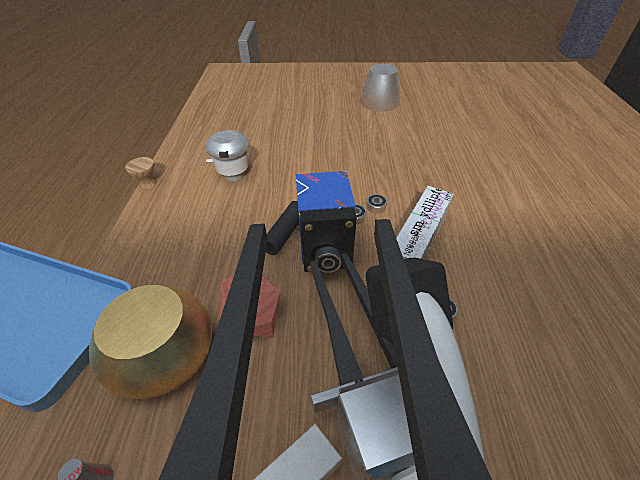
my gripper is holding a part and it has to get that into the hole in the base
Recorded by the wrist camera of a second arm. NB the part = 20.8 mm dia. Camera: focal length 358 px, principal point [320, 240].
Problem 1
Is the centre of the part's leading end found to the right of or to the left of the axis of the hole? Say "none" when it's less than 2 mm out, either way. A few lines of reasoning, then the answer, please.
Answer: Leading end at [327, 256], hole at [324, 253]
Gap along the axis ≈ 2.7 mm
Pushed straight in, it lands at [327, 253]
Its miss has a component of 3.5 px to the right
Scale that way ≈ 1.23 px/mm
Offset = 3.5 / 1.23 = 2.8 mm
So: right

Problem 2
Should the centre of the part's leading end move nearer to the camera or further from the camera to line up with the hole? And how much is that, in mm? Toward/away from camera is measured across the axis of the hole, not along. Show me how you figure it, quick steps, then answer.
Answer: Leading end at [327, 256], hole at [324, 253]
Gap along the axis ≈ 2.7 mm
Pushed straight in, it lands at [327, 253]
Its miss has a component of 0.6 px further from the camera
Scale that way ≈ 0.8 px/mm
Offset = 0.6 / 0.8 = 0.7 mm
So: 0.7 mm nearer

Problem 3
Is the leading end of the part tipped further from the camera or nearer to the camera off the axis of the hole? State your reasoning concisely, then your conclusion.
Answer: Leading end at [327, 256]
10 mm back along its center line: [328, 264]
If it were straight, that would be at [329, 265]
The difference has a component of 1.0 px nearer to the camera
At about 0.79 px/mm, that's 1.0 / 0.79 = 1.3 mm
Its back end leans asin(1.3 / 10) = 7° that way, so its leading end points further from the camera
So: further
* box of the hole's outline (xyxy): [310, 244, 337, 262]
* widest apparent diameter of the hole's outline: 27 px
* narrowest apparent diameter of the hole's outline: 17 px
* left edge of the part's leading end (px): [315, 257]
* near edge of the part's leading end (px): [326, 246]
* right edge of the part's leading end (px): [340, 254]
